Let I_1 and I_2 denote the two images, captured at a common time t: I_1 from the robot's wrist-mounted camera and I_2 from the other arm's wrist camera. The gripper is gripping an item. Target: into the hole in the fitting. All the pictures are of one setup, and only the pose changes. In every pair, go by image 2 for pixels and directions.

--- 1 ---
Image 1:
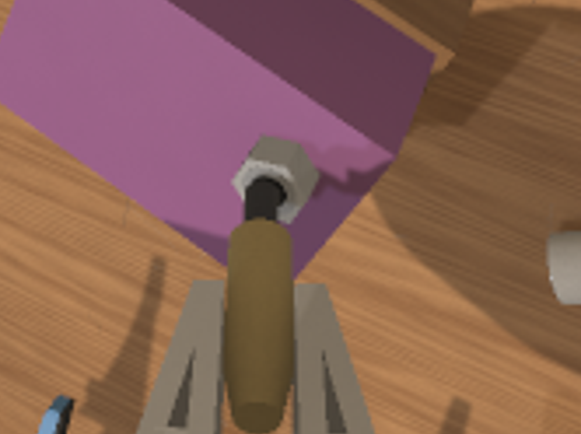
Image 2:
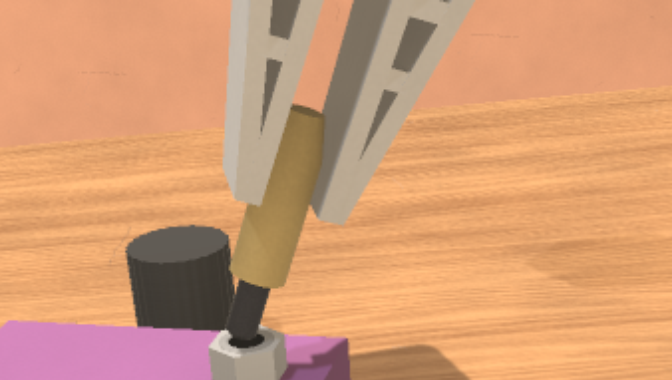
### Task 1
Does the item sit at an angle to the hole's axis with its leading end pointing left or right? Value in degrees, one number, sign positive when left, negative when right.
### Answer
21
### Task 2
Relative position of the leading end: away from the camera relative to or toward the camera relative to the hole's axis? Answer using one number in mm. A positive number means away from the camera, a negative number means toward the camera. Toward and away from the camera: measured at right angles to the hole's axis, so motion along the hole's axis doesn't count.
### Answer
1
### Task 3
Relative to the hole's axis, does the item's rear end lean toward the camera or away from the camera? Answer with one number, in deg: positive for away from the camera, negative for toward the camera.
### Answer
1
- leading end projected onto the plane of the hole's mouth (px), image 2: [240, 339]

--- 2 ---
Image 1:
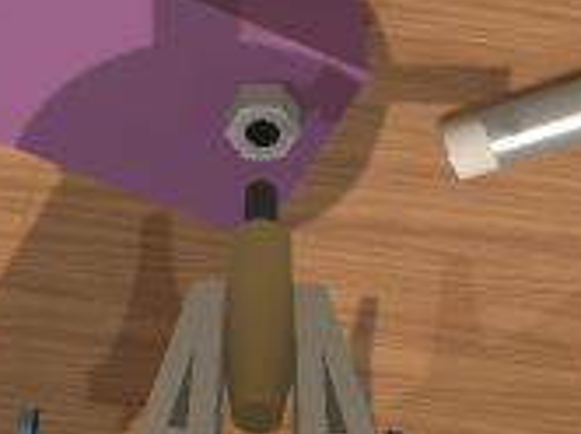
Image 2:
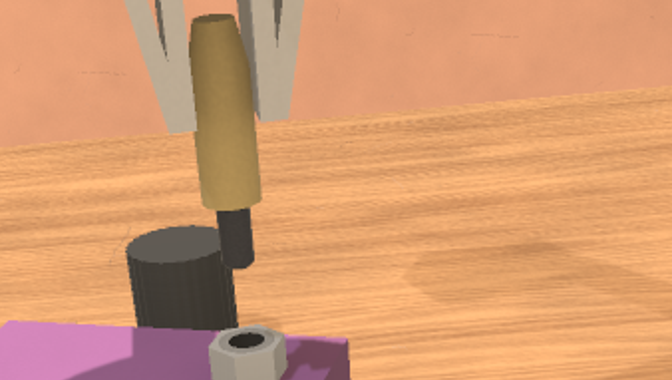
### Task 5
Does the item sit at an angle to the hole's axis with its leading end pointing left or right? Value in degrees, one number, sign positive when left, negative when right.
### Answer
0
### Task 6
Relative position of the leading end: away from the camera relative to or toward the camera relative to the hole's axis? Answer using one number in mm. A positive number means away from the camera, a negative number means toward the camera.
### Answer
0
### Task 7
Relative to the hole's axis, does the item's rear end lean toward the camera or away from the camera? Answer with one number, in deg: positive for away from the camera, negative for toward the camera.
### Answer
0
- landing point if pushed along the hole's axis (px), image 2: [246, 340]

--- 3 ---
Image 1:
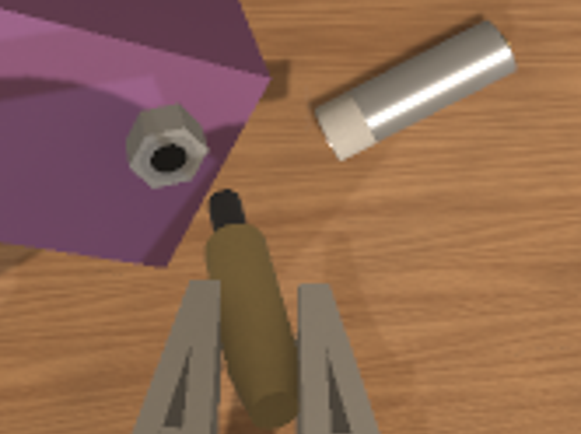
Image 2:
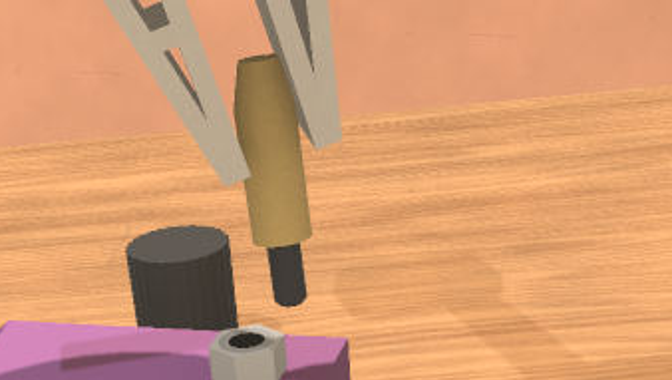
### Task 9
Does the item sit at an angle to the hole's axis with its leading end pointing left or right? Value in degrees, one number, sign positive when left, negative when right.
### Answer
-3
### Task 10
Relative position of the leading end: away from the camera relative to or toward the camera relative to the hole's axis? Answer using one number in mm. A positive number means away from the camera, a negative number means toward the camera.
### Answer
-3
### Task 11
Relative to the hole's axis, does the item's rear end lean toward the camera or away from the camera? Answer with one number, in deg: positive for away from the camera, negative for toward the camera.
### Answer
5
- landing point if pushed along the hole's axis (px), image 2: [294, 343]

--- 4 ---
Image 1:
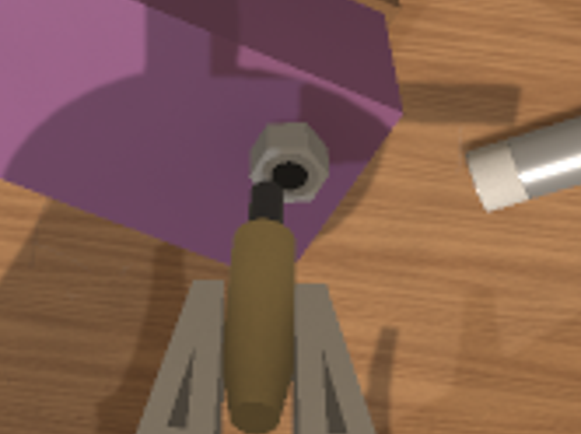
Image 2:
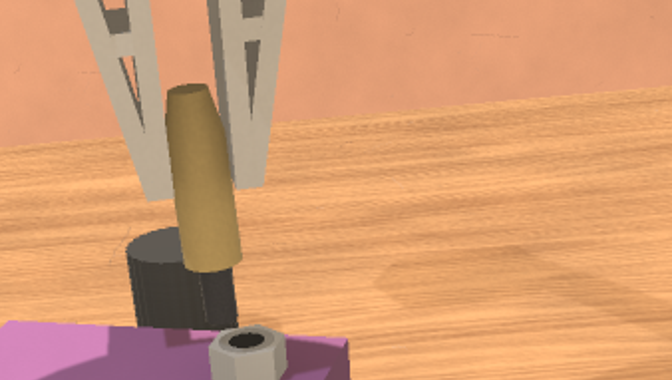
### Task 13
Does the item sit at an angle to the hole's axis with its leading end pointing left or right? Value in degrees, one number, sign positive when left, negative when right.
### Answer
-2
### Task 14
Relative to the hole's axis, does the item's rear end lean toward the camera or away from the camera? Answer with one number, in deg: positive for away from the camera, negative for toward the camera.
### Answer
0
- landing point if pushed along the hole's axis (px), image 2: [225, 342]
